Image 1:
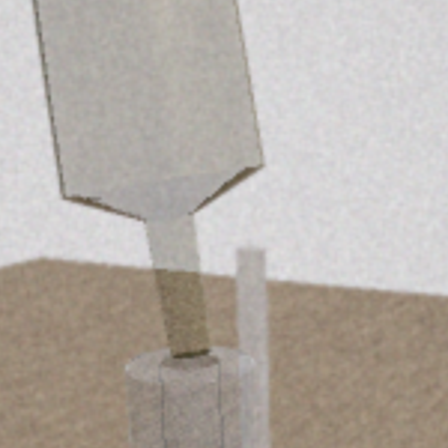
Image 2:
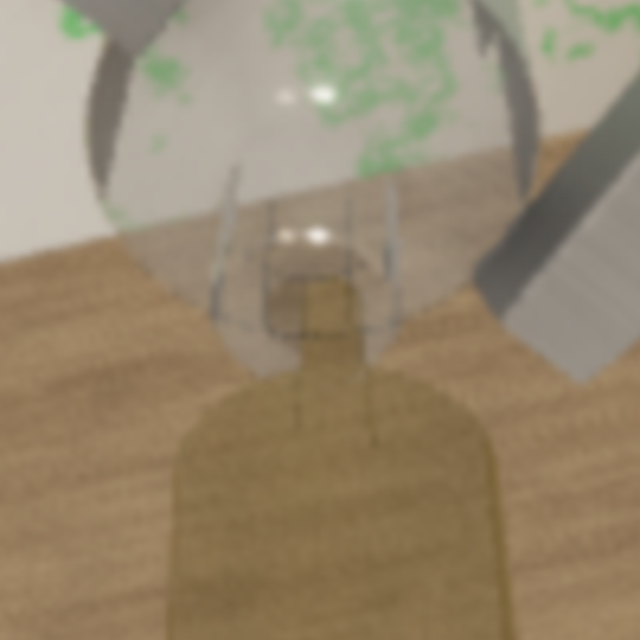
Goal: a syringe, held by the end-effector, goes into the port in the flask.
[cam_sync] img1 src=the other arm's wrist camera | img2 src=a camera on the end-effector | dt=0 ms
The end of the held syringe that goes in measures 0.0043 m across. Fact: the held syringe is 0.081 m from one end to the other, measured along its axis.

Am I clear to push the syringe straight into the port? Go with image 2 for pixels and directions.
Not yet. Swing the syringe's tail end 9° toward the camera, pivoting on its tip. Shift the syringe 1 mm left and 2 mm away from the camera. Then guide it straight in.
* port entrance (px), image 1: (189, 361)
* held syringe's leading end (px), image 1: (191, 354)
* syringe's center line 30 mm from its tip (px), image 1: (135, 10)
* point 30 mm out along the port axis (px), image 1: (175, 18)
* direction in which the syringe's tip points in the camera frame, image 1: [0.16, 0.99, 0.03]
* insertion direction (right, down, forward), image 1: [0.04, 0.99, 0.12]
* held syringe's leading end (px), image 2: (330, 298)
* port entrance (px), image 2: (305, 314)
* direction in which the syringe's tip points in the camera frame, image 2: [-0.03, -0.69, 0.72]
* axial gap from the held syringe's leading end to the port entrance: 1 mm
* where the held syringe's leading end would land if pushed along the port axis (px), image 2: (331, 286)
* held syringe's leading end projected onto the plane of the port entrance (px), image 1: (191, 369)
